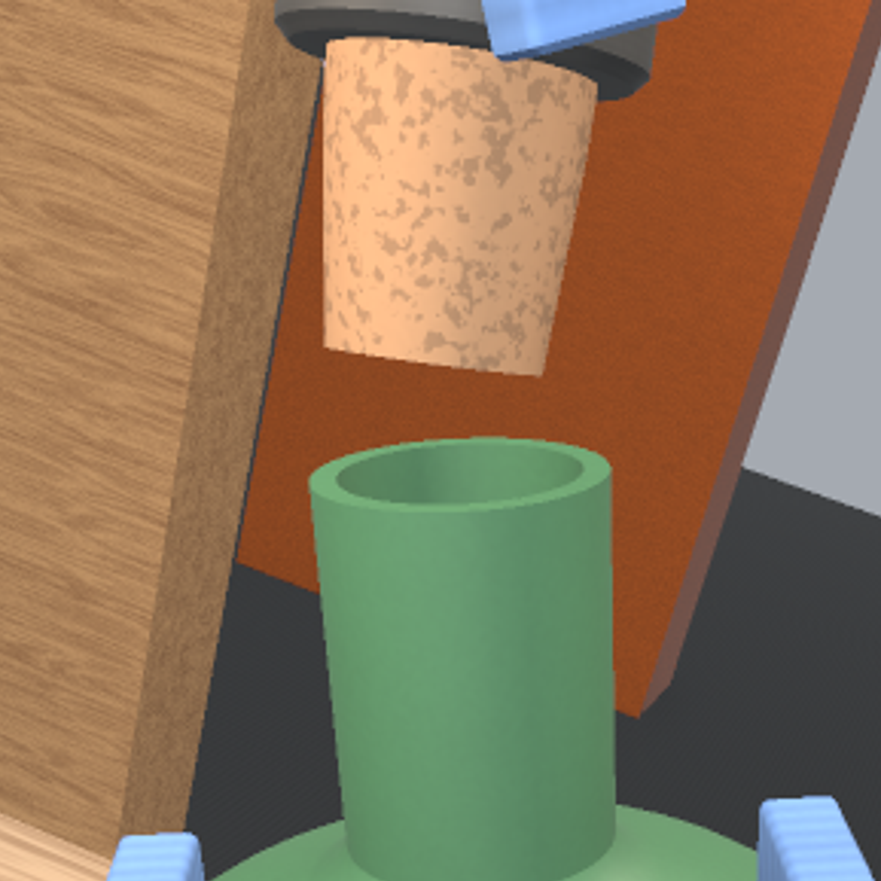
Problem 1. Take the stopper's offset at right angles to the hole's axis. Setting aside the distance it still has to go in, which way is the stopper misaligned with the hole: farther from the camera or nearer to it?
Nearer
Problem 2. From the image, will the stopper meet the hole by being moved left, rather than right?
No
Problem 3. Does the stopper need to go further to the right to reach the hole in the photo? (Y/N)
Y
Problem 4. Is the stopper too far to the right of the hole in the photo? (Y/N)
N
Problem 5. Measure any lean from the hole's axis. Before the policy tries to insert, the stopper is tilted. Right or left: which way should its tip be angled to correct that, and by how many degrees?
Right, 10 degrees
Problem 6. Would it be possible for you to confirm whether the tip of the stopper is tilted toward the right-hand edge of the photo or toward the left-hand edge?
It is tilted toward the left-hand edge.
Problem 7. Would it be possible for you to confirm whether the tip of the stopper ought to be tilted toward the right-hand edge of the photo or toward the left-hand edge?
It ought to be tilted toward the right-hand edge.
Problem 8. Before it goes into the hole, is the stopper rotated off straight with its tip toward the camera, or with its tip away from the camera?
It's rotated with its tip toward the camera.
